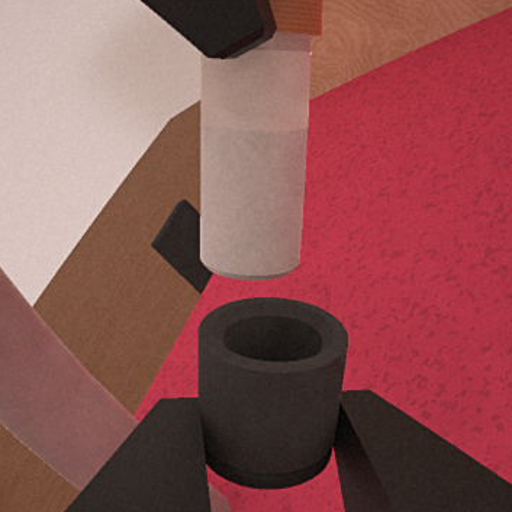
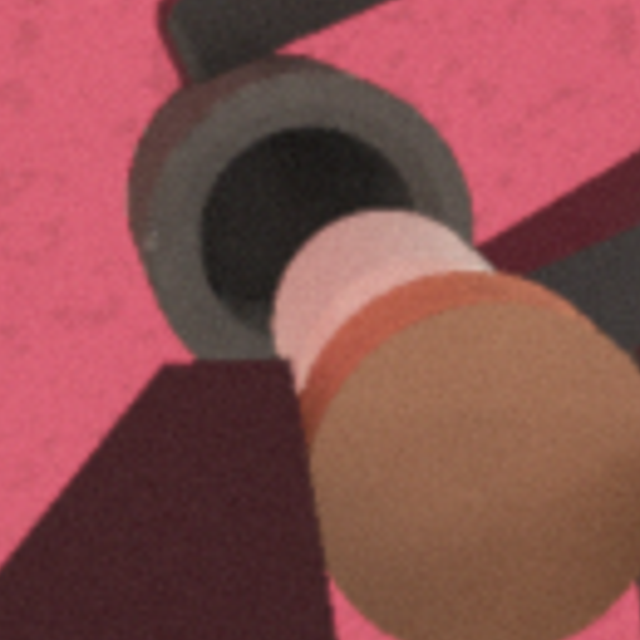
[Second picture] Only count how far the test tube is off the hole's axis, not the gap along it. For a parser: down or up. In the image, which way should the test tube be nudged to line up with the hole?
up
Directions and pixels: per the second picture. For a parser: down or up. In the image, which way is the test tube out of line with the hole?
down
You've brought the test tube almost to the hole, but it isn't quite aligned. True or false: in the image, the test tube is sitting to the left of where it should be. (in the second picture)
False
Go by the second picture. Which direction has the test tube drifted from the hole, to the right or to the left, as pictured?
It has drifted to the right.
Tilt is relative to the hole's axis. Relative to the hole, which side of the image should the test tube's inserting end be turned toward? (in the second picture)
Left
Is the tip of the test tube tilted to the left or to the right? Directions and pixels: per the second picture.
The tip is tilted to the right.
